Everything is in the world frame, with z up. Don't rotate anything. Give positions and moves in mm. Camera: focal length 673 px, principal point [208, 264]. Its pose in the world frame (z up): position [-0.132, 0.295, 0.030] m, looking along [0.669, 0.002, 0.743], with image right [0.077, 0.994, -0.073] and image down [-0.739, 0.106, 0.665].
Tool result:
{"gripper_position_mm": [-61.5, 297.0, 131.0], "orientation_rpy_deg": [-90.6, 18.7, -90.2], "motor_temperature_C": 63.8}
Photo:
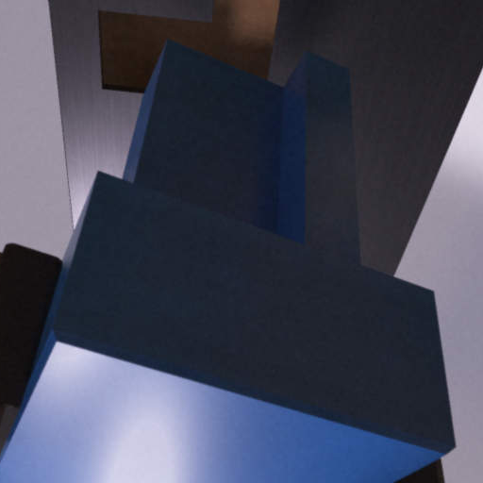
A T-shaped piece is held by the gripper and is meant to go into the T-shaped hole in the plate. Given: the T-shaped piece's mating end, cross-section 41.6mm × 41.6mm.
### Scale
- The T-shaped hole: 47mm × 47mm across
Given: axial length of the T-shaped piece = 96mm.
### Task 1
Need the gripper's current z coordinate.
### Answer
131.0 mm

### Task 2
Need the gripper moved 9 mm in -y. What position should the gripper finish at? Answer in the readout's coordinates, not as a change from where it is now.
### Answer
[-61.5, 288.0, 131.0]
